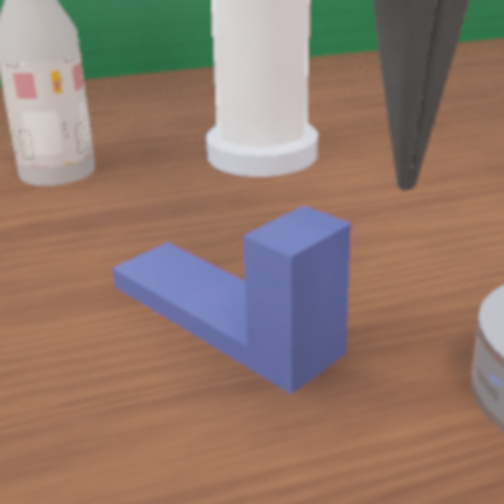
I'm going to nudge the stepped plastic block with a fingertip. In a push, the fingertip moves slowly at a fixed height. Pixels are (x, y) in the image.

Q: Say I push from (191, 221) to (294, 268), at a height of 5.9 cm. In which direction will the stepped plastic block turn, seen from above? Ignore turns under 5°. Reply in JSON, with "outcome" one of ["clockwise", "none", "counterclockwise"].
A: {"outcome": "counterclockwise"}
